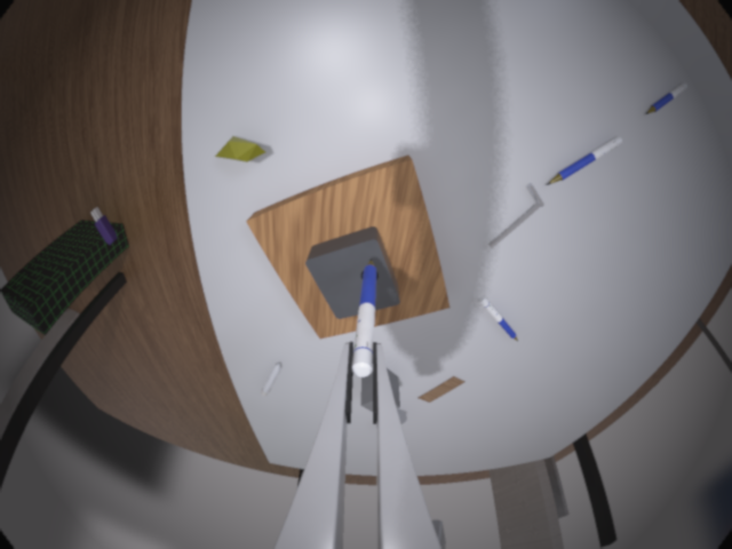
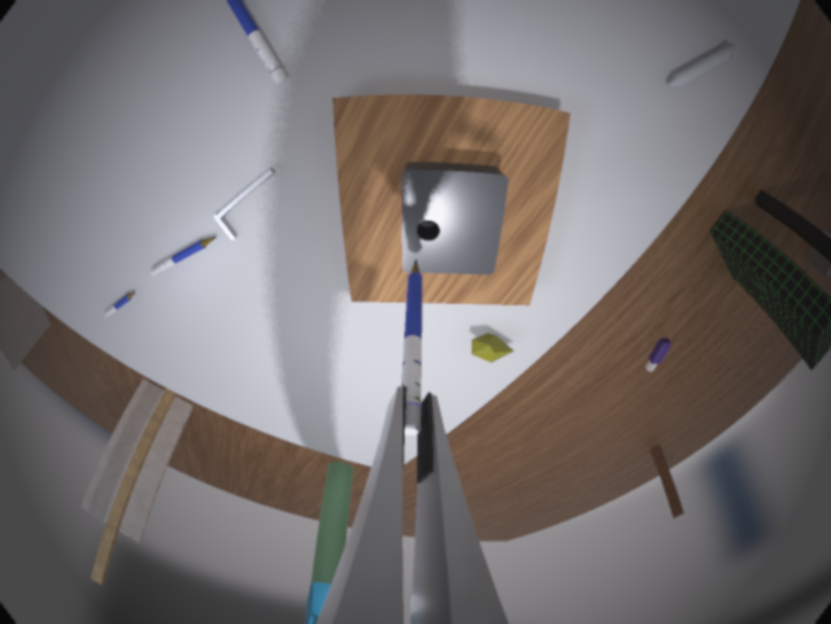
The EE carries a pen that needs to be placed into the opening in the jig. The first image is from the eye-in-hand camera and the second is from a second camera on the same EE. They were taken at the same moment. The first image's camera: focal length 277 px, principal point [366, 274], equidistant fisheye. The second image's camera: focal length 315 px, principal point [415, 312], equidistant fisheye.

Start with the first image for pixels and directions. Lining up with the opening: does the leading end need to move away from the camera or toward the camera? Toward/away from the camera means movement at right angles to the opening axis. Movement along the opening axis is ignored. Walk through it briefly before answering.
The first image: leading end at [371, 259], opening at [369, 275]
The second image: leading end at [416, 259], opening at [428, 230]
Let g be the gap along the axis, d the offset away from the first image's camera, and s the offset to the right in the first image
s ≈ 0.9 mm
In the first image it looks -12.3 mm out along the axis: 0.58 g + 0.81 d = -12.3
In the second image it looks 17.7 mm out along the axis: 0.41 g - 0.83 d - 0.38 s = 17.7
Solving: g = 5.4 mm, d = -19.1 mm
Answer: away
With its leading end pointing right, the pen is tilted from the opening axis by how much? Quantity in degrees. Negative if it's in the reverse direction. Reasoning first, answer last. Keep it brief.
Leading end at [371, 259]
50 mm back along its center line: [368, 295]
If it were straight, that would be at [370, 302]
The difference has a component of 2.7 px left
At about 1.65 px/mm, that's 2.7 / 1.65 = 1.6 mm
Its tail end leans asin(1.6 / 50) = 2° that way, so its leading end points right
Answer: 2
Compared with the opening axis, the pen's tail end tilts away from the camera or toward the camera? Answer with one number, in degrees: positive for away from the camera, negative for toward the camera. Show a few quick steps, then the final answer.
If it were straight, the pen would be seen about 32° from end-on
It's seen about 25° from end-on
Its tail end leans 32 - 25 = 7° toward the camera, so its leading end points away from the camera
Answer: -7
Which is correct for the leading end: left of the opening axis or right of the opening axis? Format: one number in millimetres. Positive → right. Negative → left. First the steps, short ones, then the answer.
Leading end at [371, 259], opening at [369, 275]
Gap along the axis ≈ 5.4 mm
Pushed straight in, it lands at [371, 255]
Its miss has a component of 1.1 px right
Scale that way ≈ 1.26 px/mm
Offset = 1.1 / 1.26 = 0.9 mm
Answer: 0.9
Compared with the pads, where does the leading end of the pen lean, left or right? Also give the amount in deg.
right, 2°
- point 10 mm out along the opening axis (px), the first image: [369, 283]
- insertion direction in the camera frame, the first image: [0.02, -0.58, 0.82]
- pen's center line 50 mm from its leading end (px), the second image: [413, 318]
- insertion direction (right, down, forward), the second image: [0.01, -0.63, 0.78]
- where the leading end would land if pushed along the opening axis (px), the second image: [416, 255]
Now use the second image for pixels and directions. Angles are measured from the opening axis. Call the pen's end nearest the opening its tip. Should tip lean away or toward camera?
away
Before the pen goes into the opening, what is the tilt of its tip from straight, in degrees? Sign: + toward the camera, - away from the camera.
+7°
